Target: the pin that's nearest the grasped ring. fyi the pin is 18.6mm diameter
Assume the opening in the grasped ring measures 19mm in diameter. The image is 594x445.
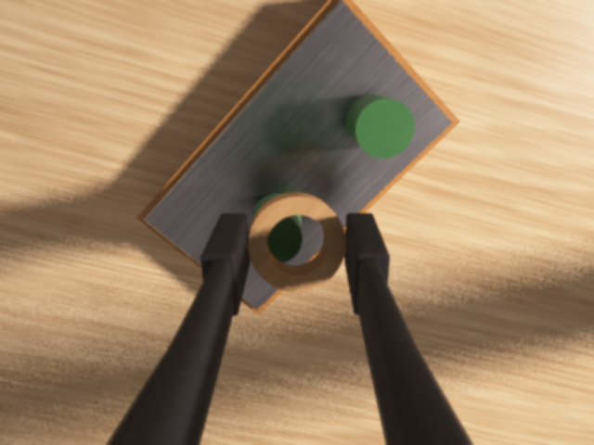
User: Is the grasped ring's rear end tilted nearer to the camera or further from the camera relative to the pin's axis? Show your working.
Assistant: If it were straight, the grasped ring would be seen about 21° from end-on
It's seen about 13° from end-on
Its rear end leans 21 - 13 = 8° nearer to the camera, so its leading end points further from the camera
So: nearer
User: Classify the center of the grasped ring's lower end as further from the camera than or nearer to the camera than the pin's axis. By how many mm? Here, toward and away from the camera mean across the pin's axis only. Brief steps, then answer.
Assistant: Leading end at (295, 237), pin at (275, 239)
Gap along the axis ≈ 3.4 mm
Pushed straight on, it lands at (295, 234)
Its miss has a component of 5.9 px nearer to the camera
Scale that way ≈ 2.76 px/mm
Offset = 5.9 / 2.76 = 2.1 mm
So: 2.1 mm nearer
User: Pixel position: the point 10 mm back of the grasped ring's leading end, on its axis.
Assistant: (297, 244)
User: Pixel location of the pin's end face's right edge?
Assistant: (302, 240)
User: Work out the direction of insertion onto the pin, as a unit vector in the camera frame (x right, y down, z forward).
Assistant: [-0.03, -0.34, 0.94]
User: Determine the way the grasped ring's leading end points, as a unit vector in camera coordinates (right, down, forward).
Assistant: [-0.10, -0.19, 0.98]
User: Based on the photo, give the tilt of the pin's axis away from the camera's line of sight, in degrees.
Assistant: 21
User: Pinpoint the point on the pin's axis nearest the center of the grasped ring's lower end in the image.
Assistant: (274, 242)
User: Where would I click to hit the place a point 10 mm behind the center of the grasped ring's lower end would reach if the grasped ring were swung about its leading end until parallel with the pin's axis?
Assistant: (295, 249)
